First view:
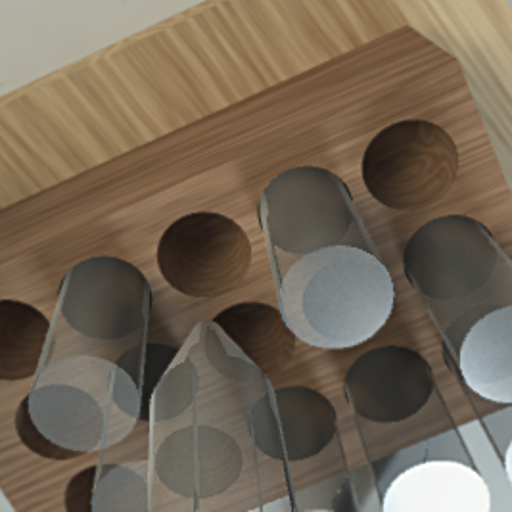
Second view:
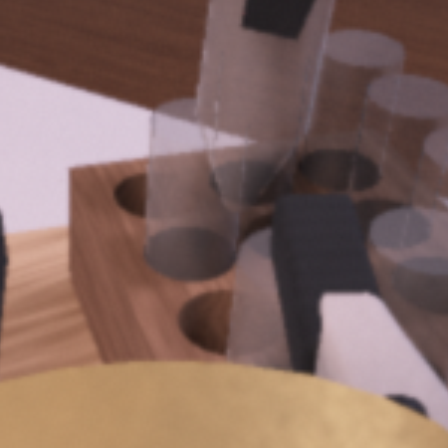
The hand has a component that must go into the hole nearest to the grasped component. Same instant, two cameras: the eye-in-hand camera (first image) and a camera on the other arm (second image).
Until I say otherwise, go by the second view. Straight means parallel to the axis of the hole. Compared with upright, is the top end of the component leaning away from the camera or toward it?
away
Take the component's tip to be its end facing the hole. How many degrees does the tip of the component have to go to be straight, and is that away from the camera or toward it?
2°, away from the camera
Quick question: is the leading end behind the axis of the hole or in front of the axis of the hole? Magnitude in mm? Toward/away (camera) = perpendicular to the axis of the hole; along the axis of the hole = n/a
in front, 0.2 mm
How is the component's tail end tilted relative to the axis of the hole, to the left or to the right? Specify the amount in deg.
right, 3 degrees
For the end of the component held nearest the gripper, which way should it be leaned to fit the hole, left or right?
left
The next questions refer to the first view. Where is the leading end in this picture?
(206, 332)
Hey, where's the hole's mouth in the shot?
(204, 255)
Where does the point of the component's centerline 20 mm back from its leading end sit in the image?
(213, 407)
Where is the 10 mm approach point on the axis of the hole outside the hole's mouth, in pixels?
(205, 277)
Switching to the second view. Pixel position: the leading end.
(237, 205)
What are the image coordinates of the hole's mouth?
(228, 321)
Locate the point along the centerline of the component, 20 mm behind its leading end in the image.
(252, 118)
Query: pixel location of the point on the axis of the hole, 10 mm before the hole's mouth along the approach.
(232, 287)
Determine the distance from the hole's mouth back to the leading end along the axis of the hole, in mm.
31.6 mm
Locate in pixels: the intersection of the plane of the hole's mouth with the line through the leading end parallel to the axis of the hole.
(225, 321)
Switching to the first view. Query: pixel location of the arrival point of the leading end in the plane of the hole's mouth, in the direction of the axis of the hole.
(203, 252)
